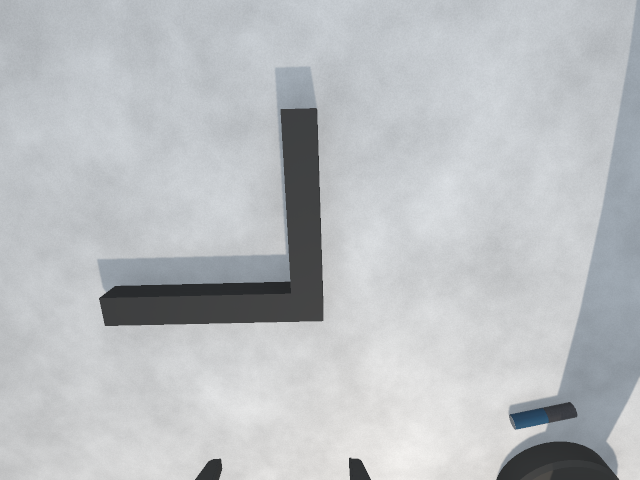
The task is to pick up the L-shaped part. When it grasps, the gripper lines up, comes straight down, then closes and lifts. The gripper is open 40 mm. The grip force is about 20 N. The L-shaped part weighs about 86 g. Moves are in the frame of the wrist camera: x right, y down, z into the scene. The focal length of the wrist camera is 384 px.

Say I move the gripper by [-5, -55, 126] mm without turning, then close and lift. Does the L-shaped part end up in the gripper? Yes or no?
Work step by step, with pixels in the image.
Open fingertips: [263, 263] and [325, 262]
Their height above the table: 8 mm
Way in: clear.
The fingers overlap it by 12 mm from their tips.
Width at the pads: 19 mm
Once gripped, the pads press on it head-on.
Weight: about 86 g
Center of mass: [252, 261], 35 mm horizontally from the middle of where it's gripped
The pads can hold that.
Answer: Yes

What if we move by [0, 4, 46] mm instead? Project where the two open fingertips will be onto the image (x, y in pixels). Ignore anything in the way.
[249, 410] and [341, 410]

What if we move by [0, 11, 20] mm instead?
[235, 462] and [344, 461]

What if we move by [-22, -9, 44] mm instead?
[197, 381] and [290, 380]

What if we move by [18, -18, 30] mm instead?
[287, 371] and [389, 370]

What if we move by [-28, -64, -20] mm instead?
[95, 264] and [247, 262]
